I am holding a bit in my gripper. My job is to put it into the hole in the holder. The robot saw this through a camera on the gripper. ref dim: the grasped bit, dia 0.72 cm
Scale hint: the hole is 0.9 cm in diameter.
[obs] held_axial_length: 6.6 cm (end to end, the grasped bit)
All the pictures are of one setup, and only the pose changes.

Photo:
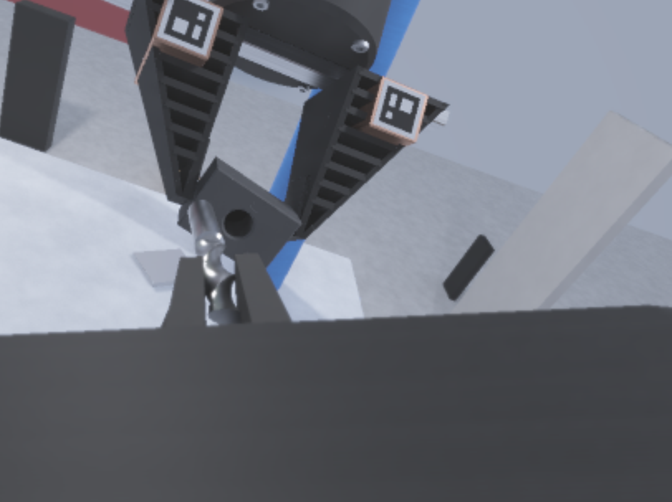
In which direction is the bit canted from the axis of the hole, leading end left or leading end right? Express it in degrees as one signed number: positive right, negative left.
-4

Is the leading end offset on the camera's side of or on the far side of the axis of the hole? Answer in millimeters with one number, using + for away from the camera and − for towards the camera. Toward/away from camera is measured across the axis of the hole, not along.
-8.6

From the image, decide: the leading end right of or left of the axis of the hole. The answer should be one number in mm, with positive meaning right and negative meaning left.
-10.6

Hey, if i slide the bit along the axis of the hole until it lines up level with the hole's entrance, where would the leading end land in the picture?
(200, 202)

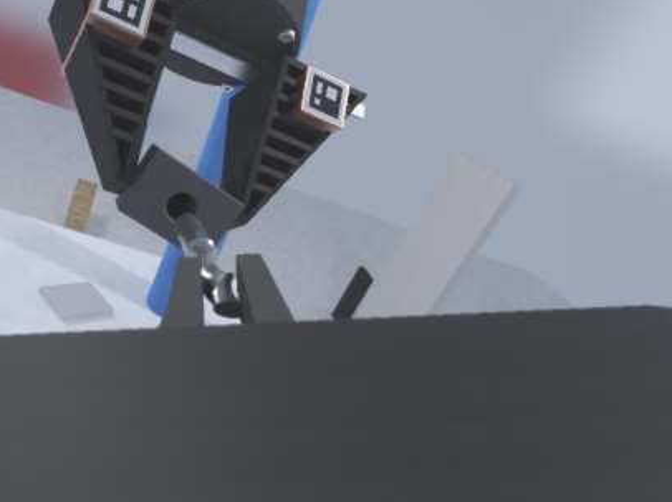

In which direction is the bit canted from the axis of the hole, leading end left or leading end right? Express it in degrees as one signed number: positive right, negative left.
3

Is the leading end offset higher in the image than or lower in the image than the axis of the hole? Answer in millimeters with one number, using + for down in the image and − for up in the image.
3.8

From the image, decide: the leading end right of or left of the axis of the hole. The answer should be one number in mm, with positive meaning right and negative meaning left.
0.2

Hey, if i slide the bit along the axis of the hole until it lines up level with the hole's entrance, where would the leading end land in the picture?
(182, 220)

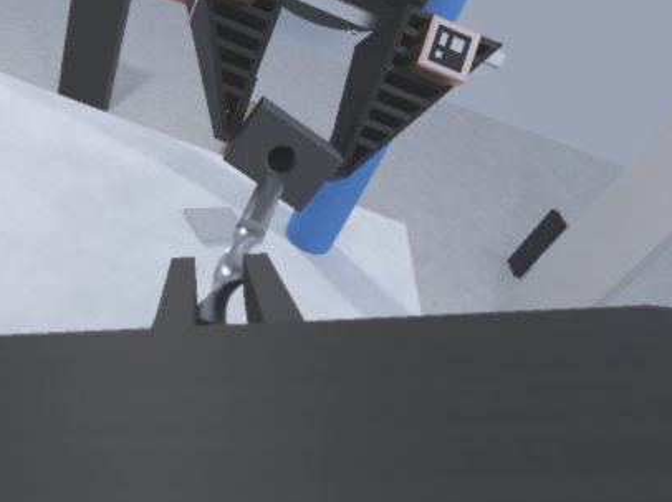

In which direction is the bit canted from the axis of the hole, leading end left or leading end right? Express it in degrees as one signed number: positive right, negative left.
10

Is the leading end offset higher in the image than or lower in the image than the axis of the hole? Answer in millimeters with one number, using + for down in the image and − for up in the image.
0.7

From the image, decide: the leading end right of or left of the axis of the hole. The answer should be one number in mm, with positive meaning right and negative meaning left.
-4.0

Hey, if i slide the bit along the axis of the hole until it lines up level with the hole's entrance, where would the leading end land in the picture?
(268, 161)

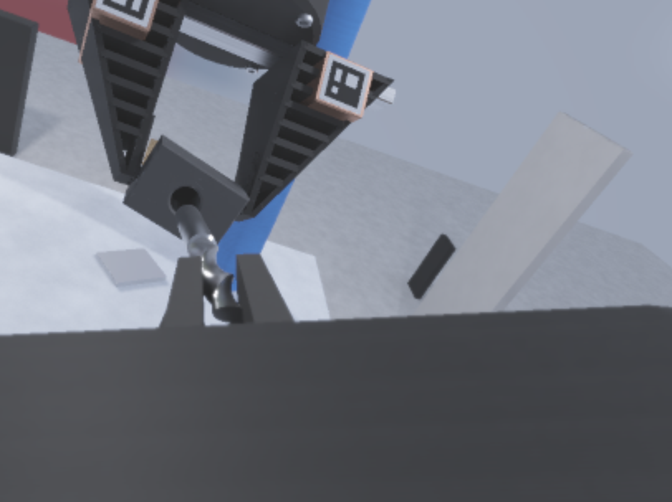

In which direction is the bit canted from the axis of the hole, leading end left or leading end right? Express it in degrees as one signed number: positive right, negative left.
-4

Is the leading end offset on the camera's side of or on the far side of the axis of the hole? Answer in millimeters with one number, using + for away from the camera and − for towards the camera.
2.3

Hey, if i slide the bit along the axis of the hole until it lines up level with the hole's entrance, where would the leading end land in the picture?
(186, 208)

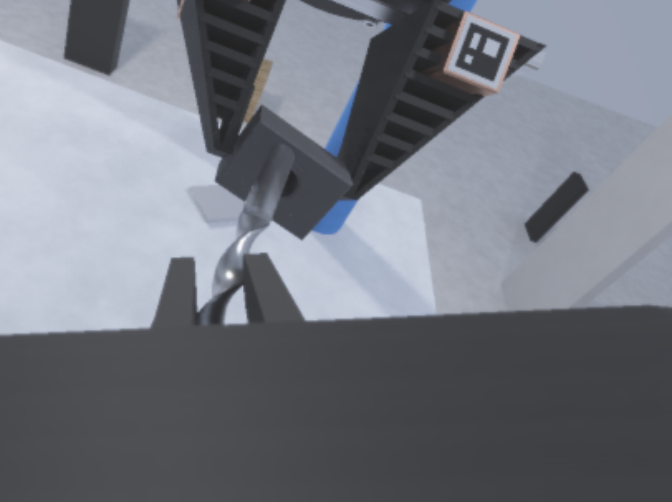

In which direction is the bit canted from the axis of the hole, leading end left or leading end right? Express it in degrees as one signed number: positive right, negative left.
13

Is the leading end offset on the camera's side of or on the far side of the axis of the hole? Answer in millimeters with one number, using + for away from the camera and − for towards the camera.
-9.4

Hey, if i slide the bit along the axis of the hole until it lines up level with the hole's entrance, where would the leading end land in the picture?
(281, 150)

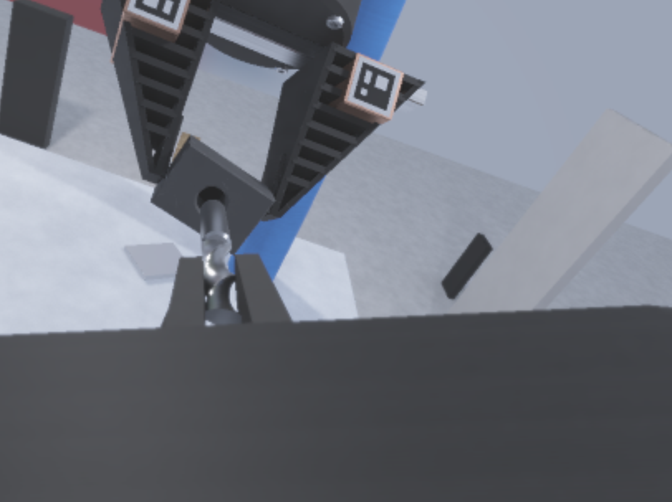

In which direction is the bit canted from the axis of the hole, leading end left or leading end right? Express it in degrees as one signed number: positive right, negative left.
0

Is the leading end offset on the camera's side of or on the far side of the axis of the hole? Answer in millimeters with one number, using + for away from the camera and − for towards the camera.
0.0

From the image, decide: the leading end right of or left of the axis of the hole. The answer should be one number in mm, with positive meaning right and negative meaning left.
0.0

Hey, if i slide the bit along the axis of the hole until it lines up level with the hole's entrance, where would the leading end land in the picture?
(211, 201)

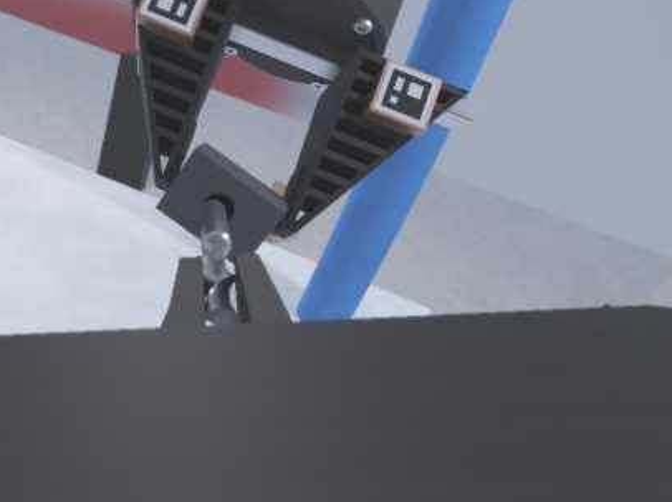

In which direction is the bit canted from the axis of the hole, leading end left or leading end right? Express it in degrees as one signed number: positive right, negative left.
-10

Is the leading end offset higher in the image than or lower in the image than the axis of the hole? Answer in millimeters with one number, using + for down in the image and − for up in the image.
0.3

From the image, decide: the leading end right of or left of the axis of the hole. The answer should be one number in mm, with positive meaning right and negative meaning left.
-1.4

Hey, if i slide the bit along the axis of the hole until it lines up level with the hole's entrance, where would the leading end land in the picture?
(213, 210)

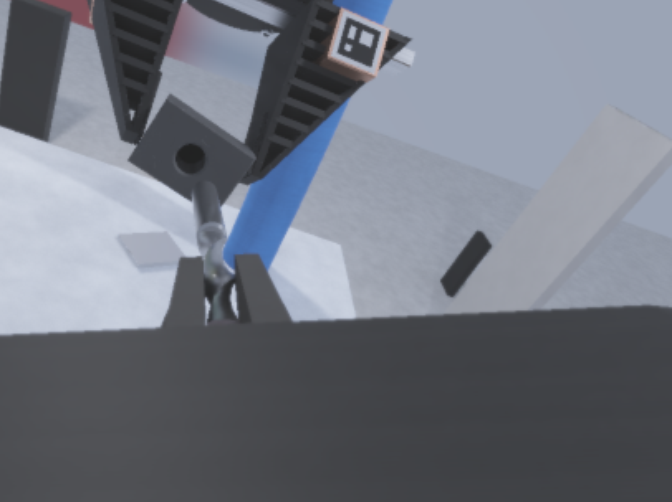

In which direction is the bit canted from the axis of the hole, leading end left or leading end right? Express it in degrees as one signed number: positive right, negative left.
-3

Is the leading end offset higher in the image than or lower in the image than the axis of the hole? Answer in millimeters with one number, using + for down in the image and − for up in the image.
7.3

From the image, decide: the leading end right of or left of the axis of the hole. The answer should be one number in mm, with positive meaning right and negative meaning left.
3.9

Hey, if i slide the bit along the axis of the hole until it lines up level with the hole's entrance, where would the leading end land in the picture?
(203, 183)
